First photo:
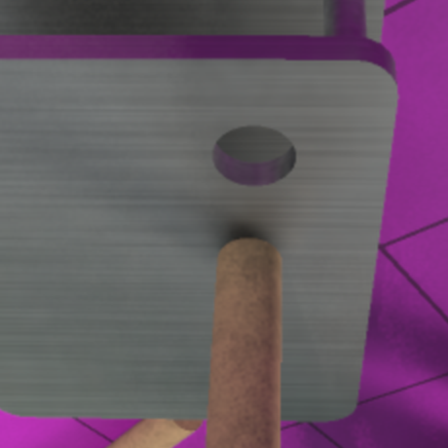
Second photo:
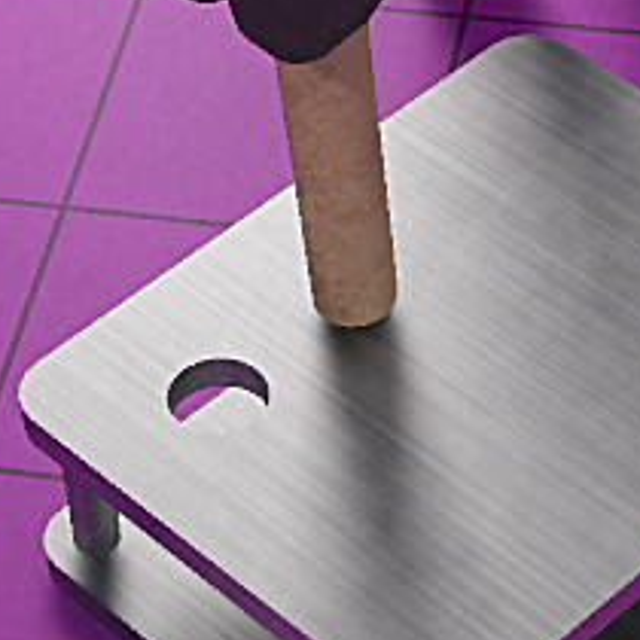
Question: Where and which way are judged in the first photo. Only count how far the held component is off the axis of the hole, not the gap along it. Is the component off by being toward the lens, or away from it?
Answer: Away from the lens, 18.0 mm.
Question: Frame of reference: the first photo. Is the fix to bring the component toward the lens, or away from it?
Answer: Toward the lens, 18.0 mm.
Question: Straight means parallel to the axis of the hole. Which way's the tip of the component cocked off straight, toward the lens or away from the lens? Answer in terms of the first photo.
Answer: Away
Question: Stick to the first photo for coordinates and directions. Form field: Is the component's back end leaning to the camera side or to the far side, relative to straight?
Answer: The back end leans 6° to the camera side.
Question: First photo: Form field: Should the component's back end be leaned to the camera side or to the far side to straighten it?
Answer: The back end should be leaned 6° to the far side.
